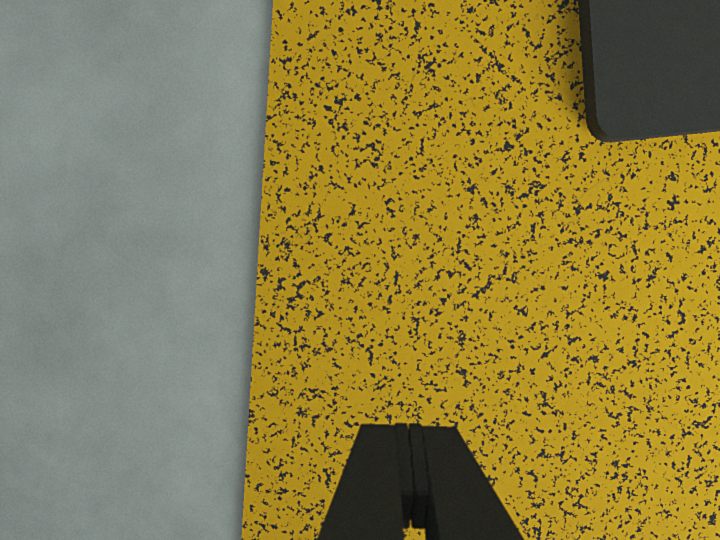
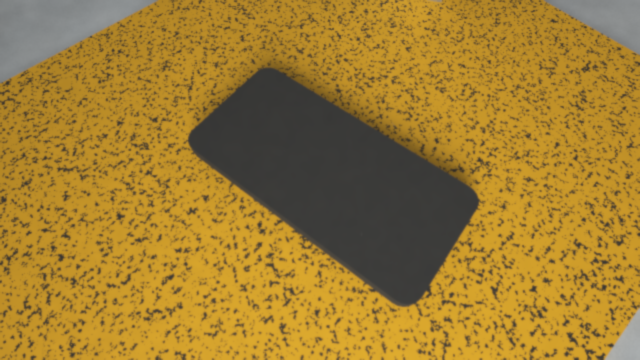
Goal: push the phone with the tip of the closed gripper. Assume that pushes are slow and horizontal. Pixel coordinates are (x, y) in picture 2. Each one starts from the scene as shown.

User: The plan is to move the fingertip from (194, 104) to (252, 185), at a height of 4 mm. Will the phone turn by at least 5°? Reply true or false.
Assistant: true

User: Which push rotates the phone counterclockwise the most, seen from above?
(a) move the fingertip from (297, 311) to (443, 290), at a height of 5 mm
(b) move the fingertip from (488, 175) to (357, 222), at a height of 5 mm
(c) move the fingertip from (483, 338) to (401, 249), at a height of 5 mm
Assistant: (a)

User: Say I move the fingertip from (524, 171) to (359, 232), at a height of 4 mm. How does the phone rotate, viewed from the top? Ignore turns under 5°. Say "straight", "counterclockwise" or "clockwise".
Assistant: clockwise
